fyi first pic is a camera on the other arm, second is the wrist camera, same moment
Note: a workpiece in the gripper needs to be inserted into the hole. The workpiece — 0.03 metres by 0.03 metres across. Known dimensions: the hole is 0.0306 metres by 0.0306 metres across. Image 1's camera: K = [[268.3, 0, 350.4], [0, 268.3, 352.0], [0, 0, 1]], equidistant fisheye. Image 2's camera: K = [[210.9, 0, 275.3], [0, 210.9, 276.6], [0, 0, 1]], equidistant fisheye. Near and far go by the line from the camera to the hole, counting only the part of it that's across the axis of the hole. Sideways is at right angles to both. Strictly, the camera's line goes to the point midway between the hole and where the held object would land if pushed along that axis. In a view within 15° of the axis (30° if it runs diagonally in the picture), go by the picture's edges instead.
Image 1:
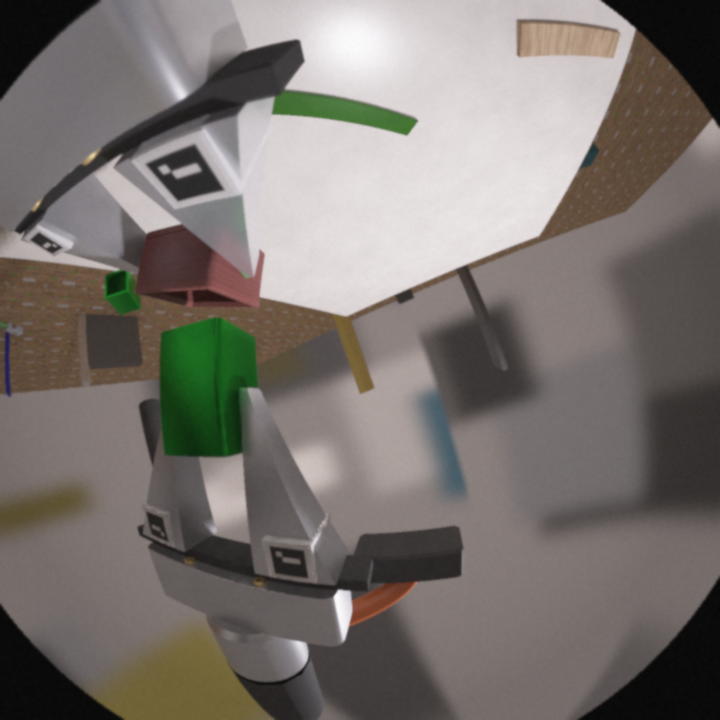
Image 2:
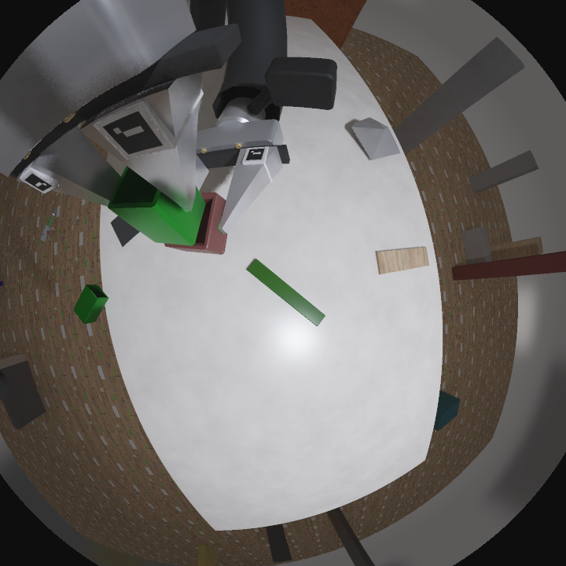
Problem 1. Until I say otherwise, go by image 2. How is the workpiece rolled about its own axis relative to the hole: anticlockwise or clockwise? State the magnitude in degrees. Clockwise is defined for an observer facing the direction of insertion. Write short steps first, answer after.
Across its tip, its midline runs from [172, 244] to [185, 200]
Matched to the hole, that would run from [171, 243] to [186, 200]
So it's rolled about 2° anticlockwise
So: 2 degrees anticlockwise

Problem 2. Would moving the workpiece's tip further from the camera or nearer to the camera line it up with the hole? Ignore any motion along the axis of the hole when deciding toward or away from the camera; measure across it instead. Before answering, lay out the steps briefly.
Image 2: tip at [178, 221], hole at [188, 219]
Image 1: tip at [209, 335], hole at [197, 299]
Let g be the gap along the axis, d the offset away from image 2's camera, and s the offset downward in image 2
s ≈ 3.4 mm
In image 2 it looks 5.1 mm out along the axis: 0.67 g + 0.75 d - 0.01 s = 5.1
In image 1 it looks 13.7 mm out along the axis: 0.99 g + 0.06 d + 0.14 s = 13.7
Solving: g = 13.7 mm, d = -5.4 mm
So: Further

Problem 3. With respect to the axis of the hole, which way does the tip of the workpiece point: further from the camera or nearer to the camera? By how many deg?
9 degrees further

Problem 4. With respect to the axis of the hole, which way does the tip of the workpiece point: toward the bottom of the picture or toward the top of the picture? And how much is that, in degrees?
14 degrees down

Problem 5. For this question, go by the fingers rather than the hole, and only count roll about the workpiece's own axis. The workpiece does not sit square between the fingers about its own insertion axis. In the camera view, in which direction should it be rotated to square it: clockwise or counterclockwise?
Counterclockwise

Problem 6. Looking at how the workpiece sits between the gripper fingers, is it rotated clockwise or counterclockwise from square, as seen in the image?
Clockwise

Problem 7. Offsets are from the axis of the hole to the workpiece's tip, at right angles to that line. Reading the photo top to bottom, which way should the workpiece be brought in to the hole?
Toward the top

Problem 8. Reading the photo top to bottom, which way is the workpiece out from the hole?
Toward the bottom
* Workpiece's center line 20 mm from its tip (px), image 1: [209, 385]
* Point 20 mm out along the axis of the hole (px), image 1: [193, 350]
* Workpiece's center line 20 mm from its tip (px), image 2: [164, 205]
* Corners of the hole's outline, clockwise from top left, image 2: [176, 200], [210, 197], [202, 242], [168, 240]
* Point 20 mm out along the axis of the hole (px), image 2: [169, 211]
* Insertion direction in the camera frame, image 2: [0.24, 0.04, 0.97]
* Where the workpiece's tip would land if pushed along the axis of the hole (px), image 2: [191, 226]
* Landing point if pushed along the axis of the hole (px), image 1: [212, 301]

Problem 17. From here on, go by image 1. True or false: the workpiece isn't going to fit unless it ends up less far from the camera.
True

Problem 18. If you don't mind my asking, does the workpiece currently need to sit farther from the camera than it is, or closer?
closer

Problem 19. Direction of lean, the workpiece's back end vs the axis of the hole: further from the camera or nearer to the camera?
Nearer

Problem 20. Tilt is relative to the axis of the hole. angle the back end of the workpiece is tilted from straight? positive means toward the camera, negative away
+17°

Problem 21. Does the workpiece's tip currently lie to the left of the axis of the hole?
No

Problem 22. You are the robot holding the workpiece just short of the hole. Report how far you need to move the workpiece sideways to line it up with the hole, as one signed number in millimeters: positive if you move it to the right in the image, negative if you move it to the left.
-6.2 mm

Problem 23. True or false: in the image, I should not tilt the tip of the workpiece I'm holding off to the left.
True

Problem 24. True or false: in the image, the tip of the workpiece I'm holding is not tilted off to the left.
False
